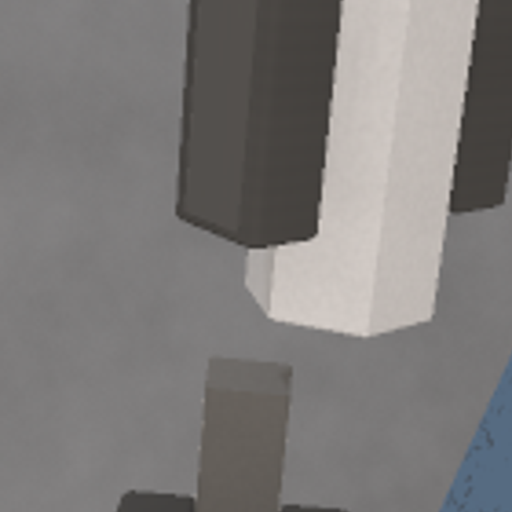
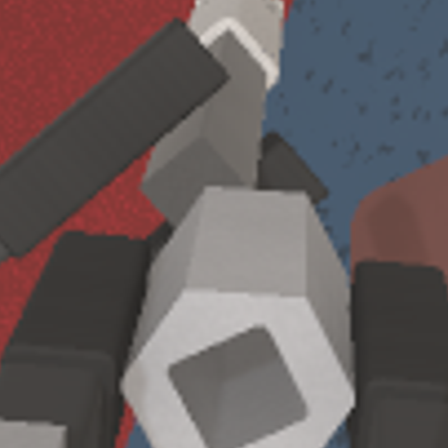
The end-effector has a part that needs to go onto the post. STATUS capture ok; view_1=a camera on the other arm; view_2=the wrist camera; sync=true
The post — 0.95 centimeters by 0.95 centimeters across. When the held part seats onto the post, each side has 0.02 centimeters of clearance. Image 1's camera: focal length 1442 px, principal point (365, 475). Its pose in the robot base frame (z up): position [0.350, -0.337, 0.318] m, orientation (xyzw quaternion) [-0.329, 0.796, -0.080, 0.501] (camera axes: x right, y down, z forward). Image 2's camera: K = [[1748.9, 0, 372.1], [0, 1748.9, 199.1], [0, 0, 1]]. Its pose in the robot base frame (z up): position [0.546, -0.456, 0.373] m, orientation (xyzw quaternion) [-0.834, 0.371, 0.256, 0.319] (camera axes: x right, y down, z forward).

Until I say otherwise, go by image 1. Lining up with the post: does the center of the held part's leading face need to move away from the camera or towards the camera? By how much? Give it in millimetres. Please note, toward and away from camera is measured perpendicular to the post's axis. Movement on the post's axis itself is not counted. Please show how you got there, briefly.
Image 1: leading end at (337, 304), post at (249, 375)
Image 2: leading end at (250, 271), post at (197, 192)
Let g be the gap along the axis, d the offset away from image 1's camera, and s the offset to the right in image 1
s ≈ 8.9 mm
In image 1 it looks 8.8 mm out along the axis: 0.93 g + 0.37 d - 0.01 s = 8.8
In image 2 it looks 7.1 mm out along the axis: 0.27 g - 0.76 d + 0.6 s = 7.1
Solving: g = 9.2 mm, d = 0.9 mm
Final answer: Towards, 0.9 mm
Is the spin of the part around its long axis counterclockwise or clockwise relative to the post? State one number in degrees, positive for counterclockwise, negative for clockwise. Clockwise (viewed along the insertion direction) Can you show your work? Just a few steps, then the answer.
Across its leading end, its midline runs from (250, 288) to (425, 320)
Matched to the post, that would run from (247, 294) to (426, 313)
So it's rolled about 14° clockwise
Final answer: -14
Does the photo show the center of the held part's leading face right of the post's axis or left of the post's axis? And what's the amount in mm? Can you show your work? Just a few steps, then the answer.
Leading end at (337, 304), post at (249, 375)
Gap along the axis ≈ 9.2 mm
Pushed straight on, it lands at (328, 381)
Its miss has a component of 79.0 px right
Scale that way ≈ 8.87 px/mm
Offset = 79.0 / 8.87 = 8.9 mm
Final answer: Right, 8.9 mm
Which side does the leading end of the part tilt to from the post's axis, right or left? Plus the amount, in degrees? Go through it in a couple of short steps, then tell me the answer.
Leading end at (337, 304)
30 mm back along its center line: (369, 24)
If it were straight, that would be at (369, 24)
The difference has a component of 0.0 px left
At about 9.83 px/mm, that's 0.0 / 9.83 = 0.0 mm
Its rear end leans asin(0.0 / 30) = 0° that way
Final answer: 0 degrees
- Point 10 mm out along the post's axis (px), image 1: (257, 291)
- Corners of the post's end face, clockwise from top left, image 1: (209, 356), (291, 364), (291, 395), (204, 387)
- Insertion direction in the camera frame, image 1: [-0.12, 0.90, 0.43]
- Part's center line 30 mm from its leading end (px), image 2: (240, 369)
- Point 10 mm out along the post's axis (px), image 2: (191, 216)
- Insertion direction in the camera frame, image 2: [-0.04, -0.26, 0.96]
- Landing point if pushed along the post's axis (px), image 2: (253, 246)
